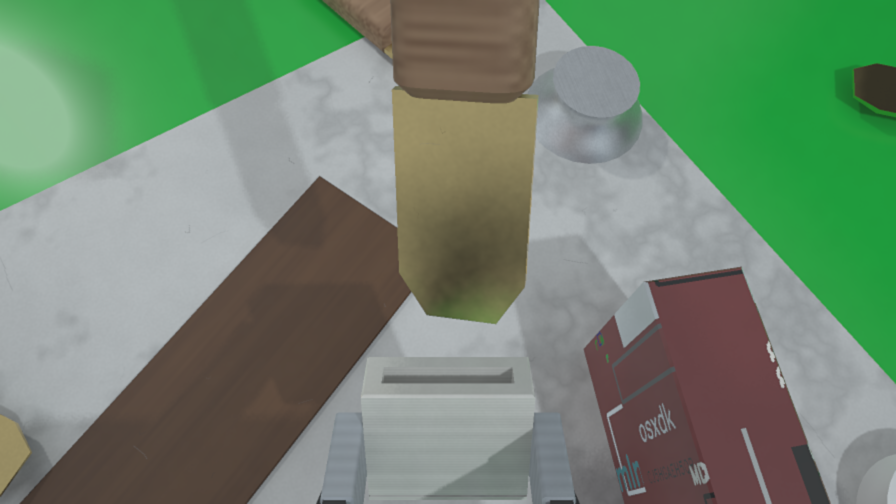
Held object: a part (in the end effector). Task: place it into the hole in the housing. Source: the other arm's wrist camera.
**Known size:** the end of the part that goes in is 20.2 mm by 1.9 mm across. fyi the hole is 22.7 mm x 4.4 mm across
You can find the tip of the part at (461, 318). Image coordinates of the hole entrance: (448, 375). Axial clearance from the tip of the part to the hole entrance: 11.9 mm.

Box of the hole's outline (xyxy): [381, 367, 514, 383]
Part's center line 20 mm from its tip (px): (462, 208)
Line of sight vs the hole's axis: 50.0°
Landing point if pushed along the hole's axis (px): (460, 374)
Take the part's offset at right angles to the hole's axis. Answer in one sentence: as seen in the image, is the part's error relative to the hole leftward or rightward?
Its error is rightward.
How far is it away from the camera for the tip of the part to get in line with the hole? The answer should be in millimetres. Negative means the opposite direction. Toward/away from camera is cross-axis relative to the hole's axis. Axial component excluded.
-0.2
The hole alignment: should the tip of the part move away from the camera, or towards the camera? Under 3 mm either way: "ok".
ok
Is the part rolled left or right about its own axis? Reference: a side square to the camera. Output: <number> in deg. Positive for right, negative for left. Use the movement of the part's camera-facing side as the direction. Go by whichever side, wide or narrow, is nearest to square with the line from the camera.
-11.1
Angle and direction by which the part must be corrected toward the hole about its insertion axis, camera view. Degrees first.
12.5° counterclockwise
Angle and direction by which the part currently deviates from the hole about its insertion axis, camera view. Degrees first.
12.5° clockwise
